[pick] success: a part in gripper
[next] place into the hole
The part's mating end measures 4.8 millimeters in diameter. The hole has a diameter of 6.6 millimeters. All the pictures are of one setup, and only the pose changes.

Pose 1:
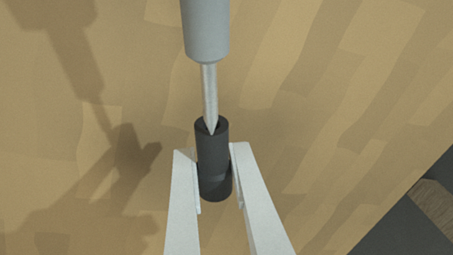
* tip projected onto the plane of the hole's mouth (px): (211, 136)

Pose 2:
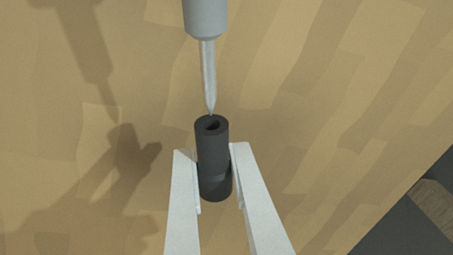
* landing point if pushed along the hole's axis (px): (211, 124)

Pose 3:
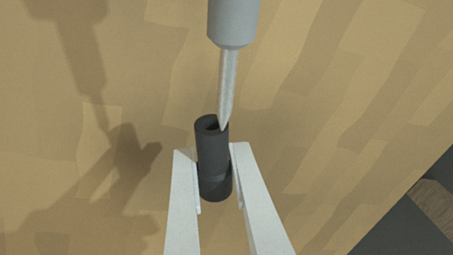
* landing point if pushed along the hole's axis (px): (222, 145)

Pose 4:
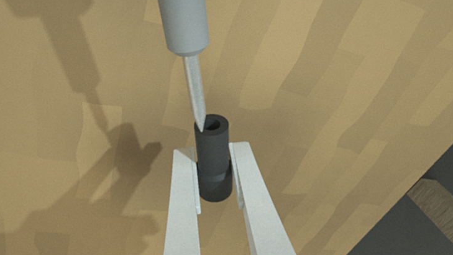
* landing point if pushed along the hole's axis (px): (201, 133)

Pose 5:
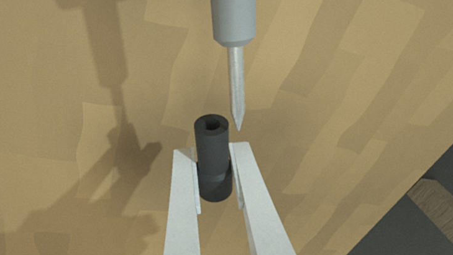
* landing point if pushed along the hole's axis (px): (238, 135)

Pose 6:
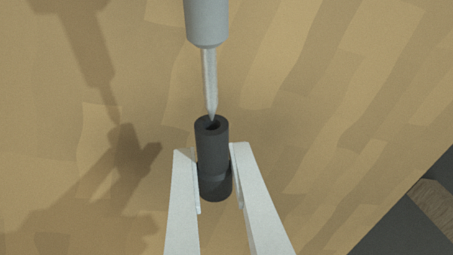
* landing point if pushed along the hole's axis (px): (212, 124)

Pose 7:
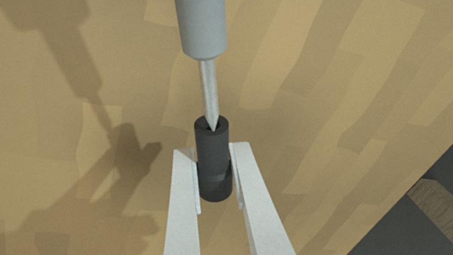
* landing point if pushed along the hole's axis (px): (213, 135)

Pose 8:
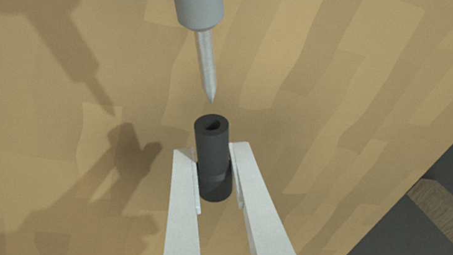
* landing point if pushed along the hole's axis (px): (212, 125)
